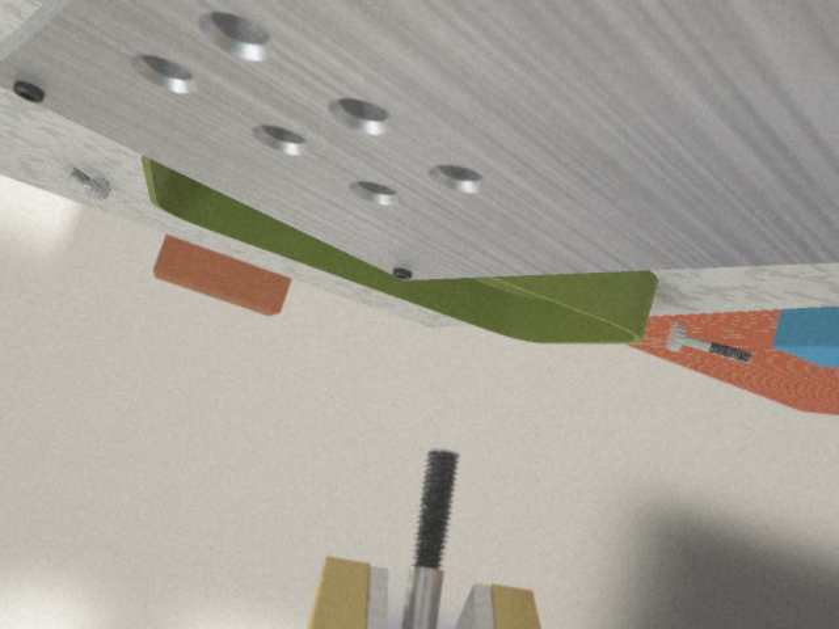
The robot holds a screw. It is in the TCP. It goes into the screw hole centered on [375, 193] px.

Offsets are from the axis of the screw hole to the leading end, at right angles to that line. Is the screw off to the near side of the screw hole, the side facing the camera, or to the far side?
near

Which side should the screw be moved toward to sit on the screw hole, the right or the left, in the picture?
left

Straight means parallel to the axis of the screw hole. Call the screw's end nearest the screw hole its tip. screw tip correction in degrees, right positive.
4

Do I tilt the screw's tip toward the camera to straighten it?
Yes.

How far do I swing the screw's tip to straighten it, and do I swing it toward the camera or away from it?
8°, toward the camera
